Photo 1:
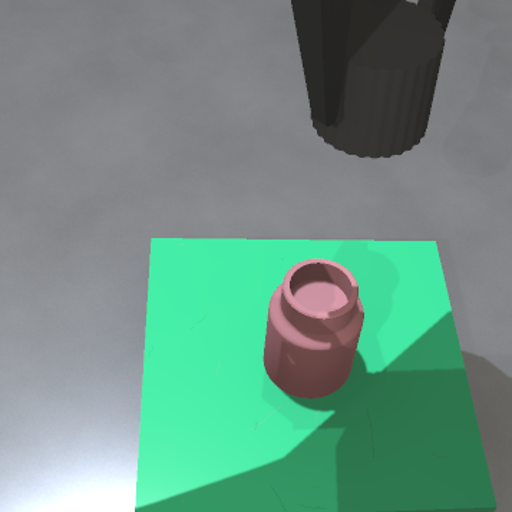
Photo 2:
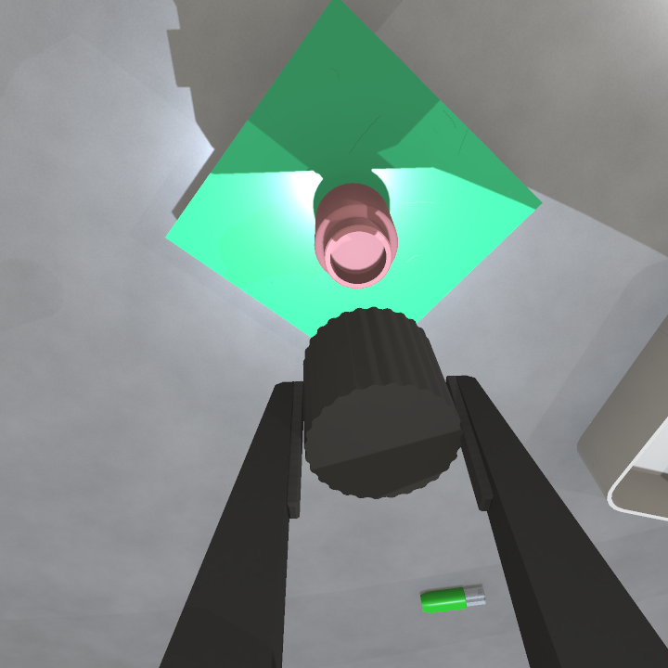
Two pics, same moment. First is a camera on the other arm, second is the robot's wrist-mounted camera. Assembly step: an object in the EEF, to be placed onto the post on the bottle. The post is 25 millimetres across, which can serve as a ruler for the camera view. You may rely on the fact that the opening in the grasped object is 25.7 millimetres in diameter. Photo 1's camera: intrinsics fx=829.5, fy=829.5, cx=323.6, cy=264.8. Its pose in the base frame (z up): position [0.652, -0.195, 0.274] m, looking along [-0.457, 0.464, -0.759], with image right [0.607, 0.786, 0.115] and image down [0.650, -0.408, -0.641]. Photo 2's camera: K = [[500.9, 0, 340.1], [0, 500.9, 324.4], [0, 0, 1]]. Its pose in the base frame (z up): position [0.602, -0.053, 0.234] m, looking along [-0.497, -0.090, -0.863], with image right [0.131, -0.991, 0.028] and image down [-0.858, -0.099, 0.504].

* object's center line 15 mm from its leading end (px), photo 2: (376, 405)
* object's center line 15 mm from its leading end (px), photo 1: (375, 71)
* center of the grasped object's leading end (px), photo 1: (369, 118)
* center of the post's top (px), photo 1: (320, 286)
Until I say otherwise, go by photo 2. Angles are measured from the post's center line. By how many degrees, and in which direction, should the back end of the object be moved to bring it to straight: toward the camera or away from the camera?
2.1°, toward the camera
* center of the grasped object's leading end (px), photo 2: (367, 362)
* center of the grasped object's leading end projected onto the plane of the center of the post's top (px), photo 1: (334, 291)
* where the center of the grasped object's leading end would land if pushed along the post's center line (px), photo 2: (352, 248)
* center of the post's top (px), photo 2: (358, 258)
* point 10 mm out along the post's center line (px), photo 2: (359, 269)
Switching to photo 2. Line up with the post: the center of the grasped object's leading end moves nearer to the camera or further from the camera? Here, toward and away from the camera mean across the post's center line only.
further
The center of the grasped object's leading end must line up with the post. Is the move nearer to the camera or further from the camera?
further
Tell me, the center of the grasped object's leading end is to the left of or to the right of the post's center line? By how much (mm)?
1.5 mm left
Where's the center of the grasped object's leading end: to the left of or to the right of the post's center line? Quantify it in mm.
1.5 mm left
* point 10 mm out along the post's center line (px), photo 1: (324, 267)
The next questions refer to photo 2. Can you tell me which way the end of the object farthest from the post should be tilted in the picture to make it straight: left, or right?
Left
